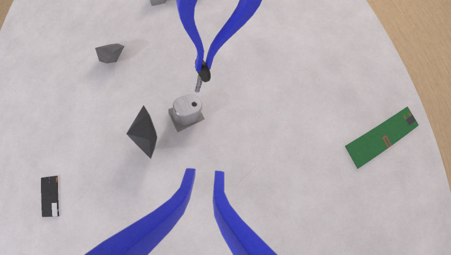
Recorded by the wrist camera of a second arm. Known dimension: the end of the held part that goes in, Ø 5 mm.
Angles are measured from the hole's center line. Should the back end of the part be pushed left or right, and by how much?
Left, 3°
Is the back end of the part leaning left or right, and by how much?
Right, 3°
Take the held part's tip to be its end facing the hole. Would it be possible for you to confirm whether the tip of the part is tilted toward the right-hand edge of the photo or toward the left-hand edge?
It is tilted toward the left-hand edge.
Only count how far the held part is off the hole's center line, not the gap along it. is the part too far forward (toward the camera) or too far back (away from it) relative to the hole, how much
too far forward, 20.5 mm
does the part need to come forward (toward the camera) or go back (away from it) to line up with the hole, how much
back, 20.5 mm
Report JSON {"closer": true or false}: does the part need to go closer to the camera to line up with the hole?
{"closer": false}
